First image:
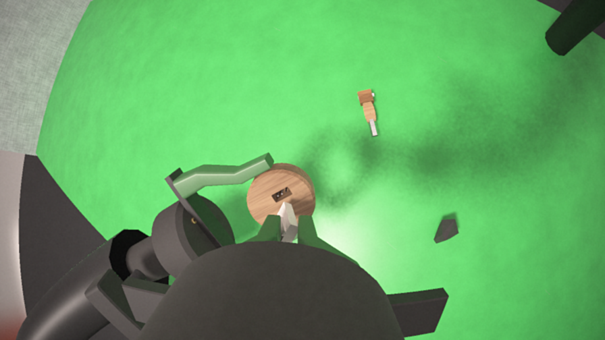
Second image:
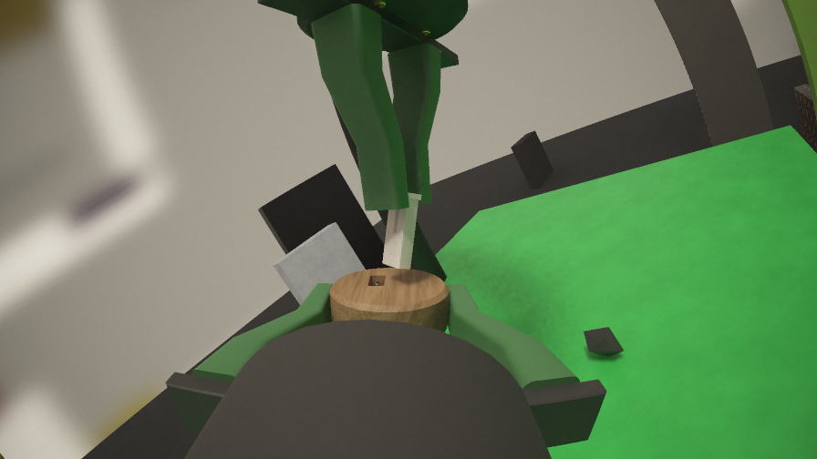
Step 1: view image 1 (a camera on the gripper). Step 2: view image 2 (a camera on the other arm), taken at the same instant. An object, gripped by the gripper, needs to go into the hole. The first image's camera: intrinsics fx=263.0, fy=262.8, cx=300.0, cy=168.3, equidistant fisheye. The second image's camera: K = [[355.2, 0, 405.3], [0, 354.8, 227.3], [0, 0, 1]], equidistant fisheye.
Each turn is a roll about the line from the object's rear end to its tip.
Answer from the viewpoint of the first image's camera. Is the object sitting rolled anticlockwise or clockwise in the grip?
clockwise

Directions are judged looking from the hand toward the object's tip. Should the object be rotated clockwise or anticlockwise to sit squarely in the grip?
anticlockwise

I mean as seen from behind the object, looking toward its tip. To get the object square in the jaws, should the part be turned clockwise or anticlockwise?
anticlockwise
